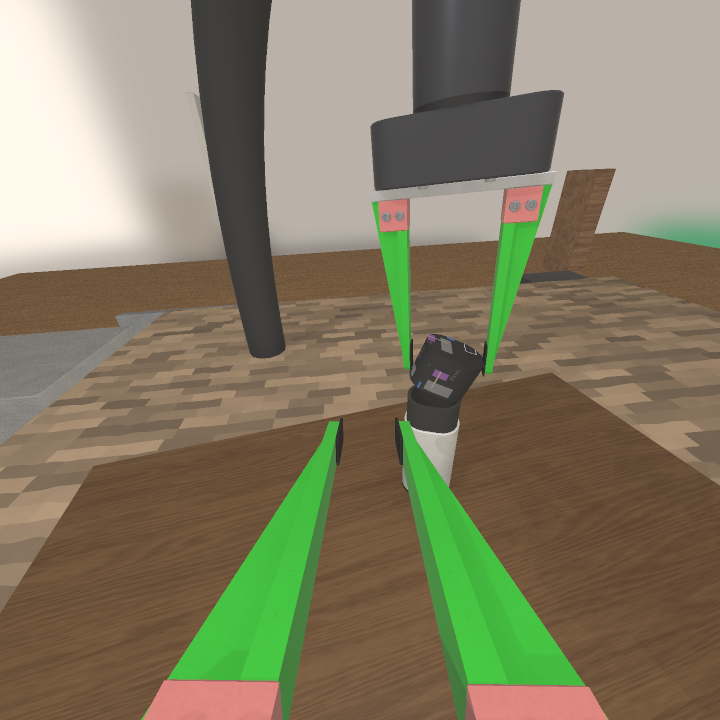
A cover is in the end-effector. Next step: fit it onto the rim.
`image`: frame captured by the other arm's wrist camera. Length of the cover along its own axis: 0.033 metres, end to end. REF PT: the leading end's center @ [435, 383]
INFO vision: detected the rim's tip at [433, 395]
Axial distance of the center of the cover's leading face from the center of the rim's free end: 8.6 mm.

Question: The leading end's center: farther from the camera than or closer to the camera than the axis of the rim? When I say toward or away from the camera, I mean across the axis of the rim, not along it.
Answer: Farther
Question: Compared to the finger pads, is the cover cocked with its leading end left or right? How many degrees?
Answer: 24° left
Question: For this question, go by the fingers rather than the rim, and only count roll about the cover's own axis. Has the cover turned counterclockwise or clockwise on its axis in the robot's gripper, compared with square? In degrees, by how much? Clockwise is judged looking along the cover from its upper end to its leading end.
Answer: 5° counterclockwise
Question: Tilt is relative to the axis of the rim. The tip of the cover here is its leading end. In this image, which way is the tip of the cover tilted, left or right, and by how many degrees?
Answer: Left, 21 degrees
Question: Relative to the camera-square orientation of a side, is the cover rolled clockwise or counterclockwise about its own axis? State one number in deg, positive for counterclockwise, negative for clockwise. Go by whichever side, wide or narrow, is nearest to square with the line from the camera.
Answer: +18
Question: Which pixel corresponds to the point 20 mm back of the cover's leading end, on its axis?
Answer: [447, 364]
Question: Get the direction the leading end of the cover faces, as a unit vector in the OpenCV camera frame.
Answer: [-0.30, 0.78, 0.55]
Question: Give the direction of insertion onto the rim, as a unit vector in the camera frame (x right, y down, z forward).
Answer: [0.05, 0.86, 0.52]
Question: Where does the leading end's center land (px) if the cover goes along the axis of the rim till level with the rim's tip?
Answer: [434, 392]
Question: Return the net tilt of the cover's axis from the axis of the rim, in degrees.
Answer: 21
